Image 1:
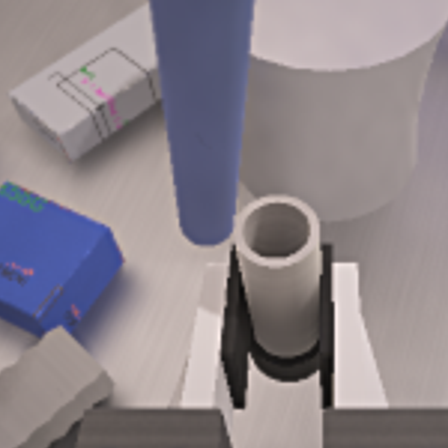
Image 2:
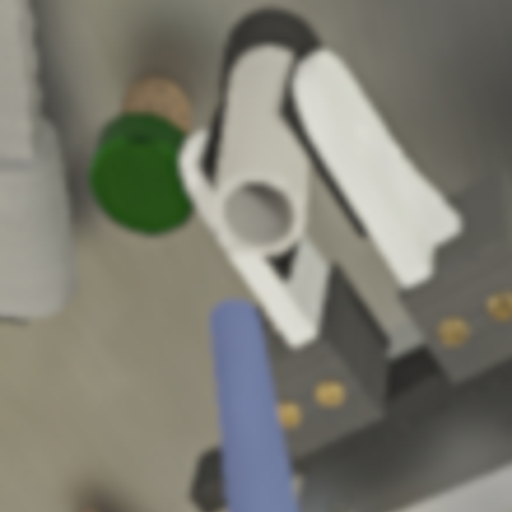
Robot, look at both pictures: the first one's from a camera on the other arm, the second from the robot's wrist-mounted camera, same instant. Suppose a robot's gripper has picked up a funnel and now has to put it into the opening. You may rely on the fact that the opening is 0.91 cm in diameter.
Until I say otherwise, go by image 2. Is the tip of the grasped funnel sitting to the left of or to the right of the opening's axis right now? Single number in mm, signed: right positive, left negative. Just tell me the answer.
-1.6
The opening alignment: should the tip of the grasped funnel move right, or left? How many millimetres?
1.6 mm right
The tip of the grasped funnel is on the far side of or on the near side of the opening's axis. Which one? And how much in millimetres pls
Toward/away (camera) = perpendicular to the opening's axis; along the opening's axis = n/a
9.0 mm to the far side
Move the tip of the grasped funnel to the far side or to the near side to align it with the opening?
Near side
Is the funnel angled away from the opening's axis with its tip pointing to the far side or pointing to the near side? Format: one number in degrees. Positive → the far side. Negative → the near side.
+2
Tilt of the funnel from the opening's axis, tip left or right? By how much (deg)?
10 deg left
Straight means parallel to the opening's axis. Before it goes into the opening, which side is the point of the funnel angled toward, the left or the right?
It's angled toward the left.
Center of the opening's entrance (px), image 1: (276, 230)
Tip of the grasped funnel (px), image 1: (206, 222)
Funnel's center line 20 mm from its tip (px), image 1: (204, 113)
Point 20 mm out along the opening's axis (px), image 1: (264, 124)
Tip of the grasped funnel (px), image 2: (234, 320)
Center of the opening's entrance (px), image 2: (259, 214)
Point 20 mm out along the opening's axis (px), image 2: (248, 319)
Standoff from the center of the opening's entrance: 9.4 mm
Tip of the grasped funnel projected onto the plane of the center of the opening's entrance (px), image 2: (239, 273)
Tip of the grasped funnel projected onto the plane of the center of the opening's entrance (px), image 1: (218, 264)
